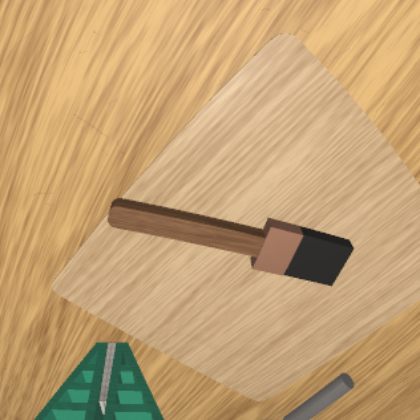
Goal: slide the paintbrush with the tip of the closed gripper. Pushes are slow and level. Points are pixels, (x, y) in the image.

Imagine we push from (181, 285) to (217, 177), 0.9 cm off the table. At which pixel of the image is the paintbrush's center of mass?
(254, 242)

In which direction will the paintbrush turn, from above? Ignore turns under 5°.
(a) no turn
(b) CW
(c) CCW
b
